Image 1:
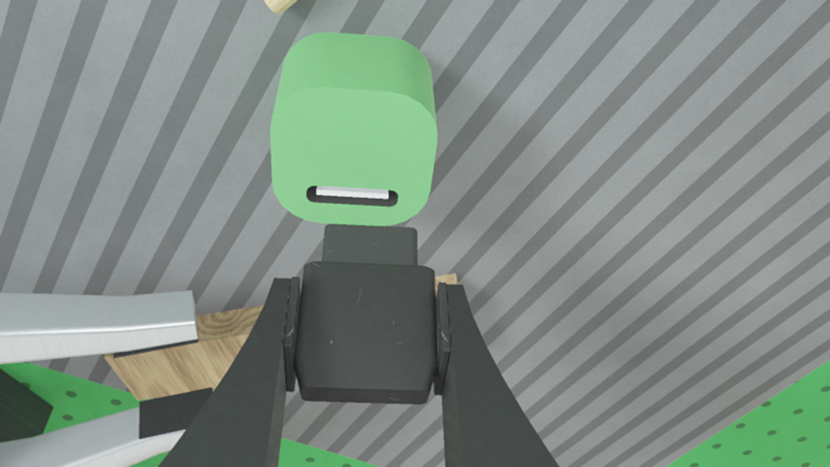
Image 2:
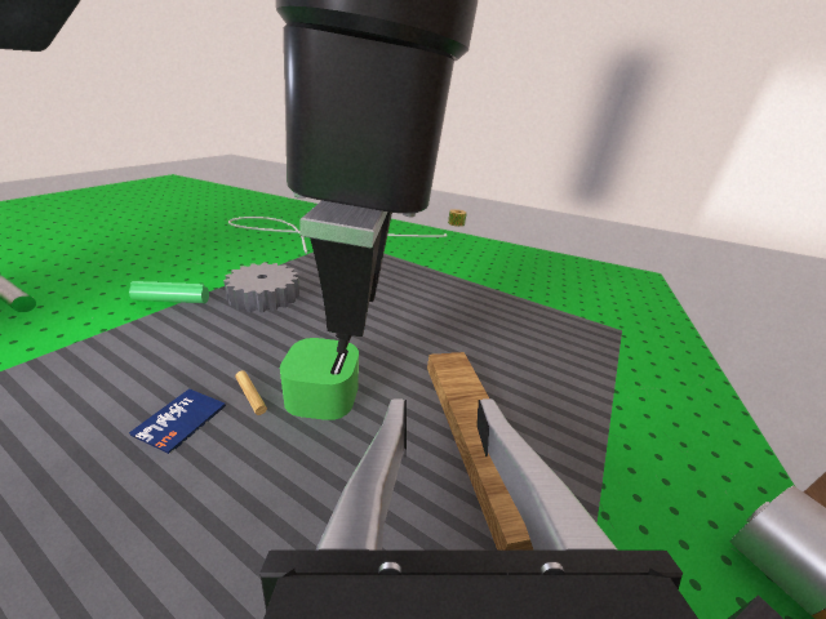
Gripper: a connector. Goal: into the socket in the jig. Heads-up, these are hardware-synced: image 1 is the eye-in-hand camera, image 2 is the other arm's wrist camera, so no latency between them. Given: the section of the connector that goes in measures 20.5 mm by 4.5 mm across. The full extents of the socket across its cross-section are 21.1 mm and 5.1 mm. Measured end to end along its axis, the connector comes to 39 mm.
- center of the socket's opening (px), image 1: (352, 196)
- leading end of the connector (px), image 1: (371, 230)
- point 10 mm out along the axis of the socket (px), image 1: (351, 225)
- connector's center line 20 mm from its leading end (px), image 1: (368, 308)
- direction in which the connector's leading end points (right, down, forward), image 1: [-0.01, -0.78, 0.62]
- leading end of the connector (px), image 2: (344, 341)
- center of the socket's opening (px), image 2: (339, 361)
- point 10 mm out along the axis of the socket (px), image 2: (339, 345)
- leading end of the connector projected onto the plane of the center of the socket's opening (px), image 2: (344, 356)
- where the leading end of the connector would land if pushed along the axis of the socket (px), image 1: (371, 202)

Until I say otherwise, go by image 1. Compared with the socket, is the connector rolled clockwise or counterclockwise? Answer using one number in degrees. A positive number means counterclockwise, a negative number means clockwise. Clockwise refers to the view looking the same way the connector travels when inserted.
0.9

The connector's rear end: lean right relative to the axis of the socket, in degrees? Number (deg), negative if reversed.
-0.6

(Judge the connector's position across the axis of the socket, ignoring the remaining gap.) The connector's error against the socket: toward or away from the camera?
Away

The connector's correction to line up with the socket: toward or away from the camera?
Toward

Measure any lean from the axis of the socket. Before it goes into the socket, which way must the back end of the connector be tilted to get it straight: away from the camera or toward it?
The back end must be tilted 10.3° toward the camera.

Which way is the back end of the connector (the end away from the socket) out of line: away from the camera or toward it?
Away from the camera

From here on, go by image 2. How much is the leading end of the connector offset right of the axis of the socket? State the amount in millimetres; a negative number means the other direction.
2.6

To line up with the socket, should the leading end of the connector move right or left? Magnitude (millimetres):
2.6 mm left
